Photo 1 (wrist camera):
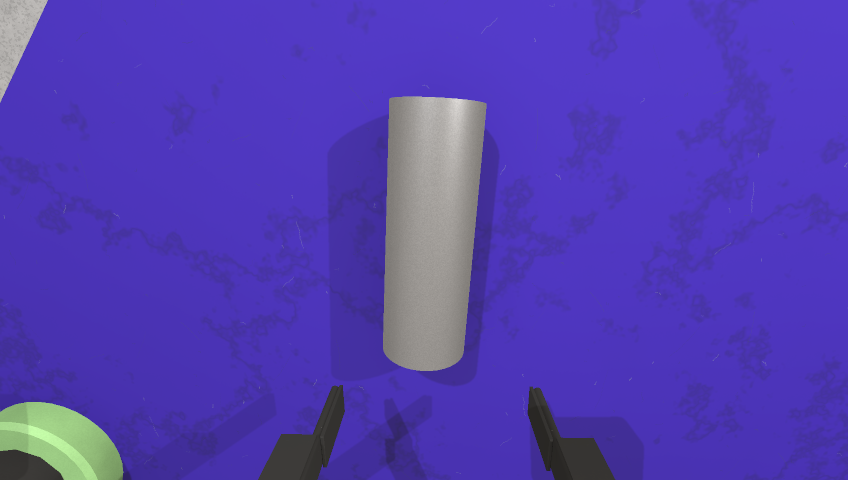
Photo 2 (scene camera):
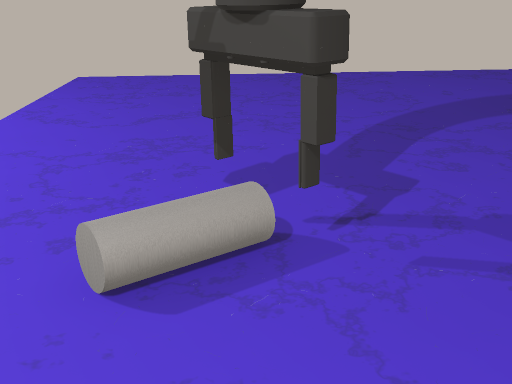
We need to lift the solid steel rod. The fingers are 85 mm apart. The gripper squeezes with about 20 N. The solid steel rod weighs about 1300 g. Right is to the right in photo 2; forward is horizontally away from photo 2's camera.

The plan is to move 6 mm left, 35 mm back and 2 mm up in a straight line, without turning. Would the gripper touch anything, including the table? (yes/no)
no
